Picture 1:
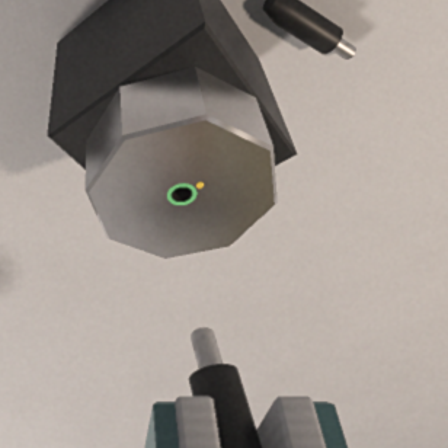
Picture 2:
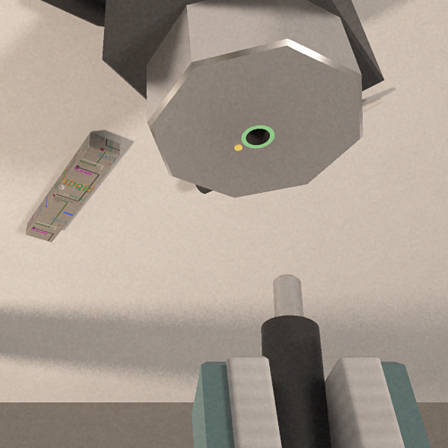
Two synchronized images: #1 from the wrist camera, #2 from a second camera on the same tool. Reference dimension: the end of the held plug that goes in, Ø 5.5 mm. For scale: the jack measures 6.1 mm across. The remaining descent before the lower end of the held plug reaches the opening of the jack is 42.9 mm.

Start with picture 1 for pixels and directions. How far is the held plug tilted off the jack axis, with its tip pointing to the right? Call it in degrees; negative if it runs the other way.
-6

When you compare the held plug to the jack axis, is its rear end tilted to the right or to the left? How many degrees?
6° right
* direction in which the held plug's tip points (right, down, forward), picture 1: [-0.11, -0.75, 0.65]
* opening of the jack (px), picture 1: [181, 194]
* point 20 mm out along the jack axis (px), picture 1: [190, 248]
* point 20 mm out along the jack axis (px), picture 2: [269, 198]
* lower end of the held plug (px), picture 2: [286, 279]

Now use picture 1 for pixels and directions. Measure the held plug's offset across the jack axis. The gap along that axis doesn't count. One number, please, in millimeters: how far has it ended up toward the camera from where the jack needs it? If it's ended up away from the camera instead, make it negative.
-2.6 mm

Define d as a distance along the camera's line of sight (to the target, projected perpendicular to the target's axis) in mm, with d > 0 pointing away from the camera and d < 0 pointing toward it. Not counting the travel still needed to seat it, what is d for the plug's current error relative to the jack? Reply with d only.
2.6
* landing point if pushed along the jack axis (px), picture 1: [181, 201]
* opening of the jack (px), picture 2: [257, 136]
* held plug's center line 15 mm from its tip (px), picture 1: [218, 393]
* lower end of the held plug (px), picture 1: [201, 331]
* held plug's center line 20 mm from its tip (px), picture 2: [292, 374]
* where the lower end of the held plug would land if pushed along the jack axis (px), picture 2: [258, 129]

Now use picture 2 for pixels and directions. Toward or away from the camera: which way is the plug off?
Toward the camera
